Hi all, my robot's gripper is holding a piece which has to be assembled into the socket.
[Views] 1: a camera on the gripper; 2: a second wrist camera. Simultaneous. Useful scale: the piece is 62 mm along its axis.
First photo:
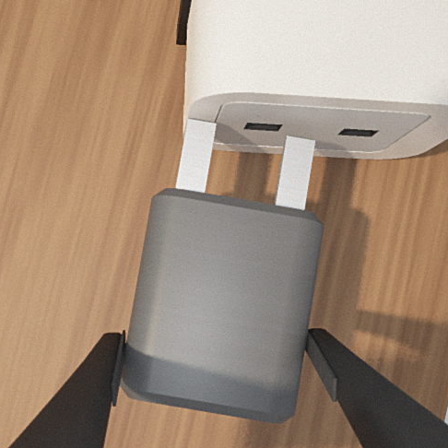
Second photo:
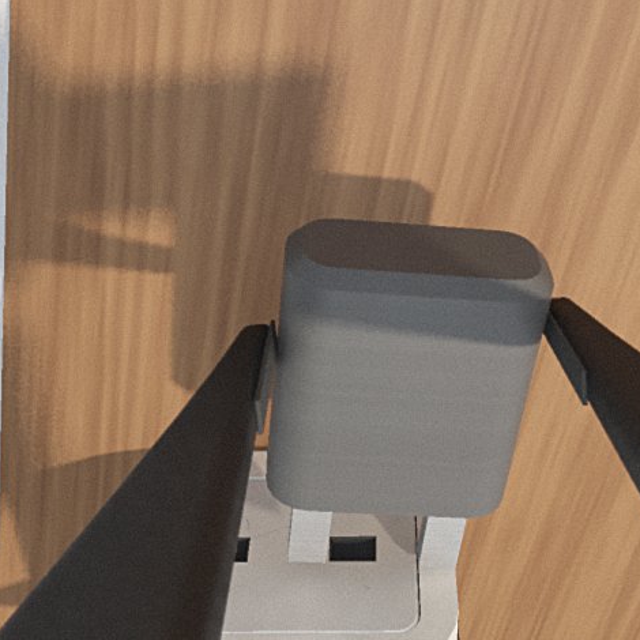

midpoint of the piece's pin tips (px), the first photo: (251, 130)
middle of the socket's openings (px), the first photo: (310, 129)
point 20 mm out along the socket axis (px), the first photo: (307, 216)
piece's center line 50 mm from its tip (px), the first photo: (213, 353)
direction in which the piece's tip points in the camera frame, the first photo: [0.17, -0.98, 0.08]
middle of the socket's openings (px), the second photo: (289, 549)
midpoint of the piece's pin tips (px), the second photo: (371, 557)
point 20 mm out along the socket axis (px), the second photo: (282, 462)
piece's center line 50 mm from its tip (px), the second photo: (410, 317)
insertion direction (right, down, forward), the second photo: [0.01, 0.86, 0.51]
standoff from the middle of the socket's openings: 1.9 mm
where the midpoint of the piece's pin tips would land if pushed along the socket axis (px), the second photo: (371, 565)
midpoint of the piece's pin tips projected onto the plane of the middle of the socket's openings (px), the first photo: (251, 121)

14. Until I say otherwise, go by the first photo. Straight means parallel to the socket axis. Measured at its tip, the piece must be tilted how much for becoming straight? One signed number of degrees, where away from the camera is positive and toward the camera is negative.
-2°

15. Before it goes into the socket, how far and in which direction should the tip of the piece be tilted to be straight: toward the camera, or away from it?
2° toward the camera

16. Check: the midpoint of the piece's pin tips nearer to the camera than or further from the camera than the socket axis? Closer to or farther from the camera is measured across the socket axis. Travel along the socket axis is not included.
nearer

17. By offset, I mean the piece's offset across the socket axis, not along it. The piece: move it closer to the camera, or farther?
Farther

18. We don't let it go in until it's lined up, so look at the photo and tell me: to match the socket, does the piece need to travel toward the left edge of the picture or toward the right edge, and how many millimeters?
Toward the right edge, 13.3 mm

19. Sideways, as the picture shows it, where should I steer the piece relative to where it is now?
Further right

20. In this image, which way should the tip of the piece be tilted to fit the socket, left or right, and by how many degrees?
Left, 7 degrees

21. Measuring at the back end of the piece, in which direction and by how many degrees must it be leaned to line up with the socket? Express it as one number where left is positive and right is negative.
-7°
